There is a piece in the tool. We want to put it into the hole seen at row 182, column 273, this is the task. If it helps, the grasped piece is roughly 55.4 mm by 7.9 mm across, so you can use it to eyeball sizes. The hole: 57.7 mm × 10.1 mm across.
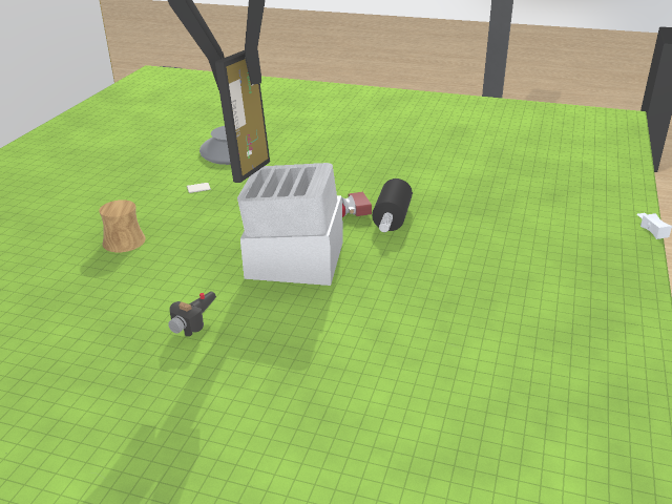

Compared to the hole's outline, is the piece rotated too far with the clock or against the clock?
with
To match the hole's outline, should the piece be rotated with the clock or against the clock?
against
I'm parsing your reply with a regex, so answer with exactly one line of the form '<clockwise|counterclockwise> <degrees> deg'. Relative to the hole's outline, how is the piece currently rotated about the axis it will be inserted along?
clockwise 13 deg
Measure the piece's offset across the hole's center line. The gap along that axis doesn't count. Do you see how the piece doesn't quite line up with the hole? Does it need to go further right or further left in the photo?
It needs to go further right.
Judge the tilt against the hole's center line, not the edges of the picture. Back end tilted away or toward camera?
away
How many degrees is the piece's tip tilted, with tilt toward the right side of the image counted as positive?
-3°
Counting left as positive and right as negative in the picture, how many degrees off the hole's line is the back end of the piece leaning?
-3°
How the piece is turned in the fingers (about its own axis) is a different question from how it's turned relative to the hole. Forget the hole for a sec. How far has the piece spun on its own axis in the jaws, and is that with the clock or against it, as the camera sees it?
26 degrees with the clock
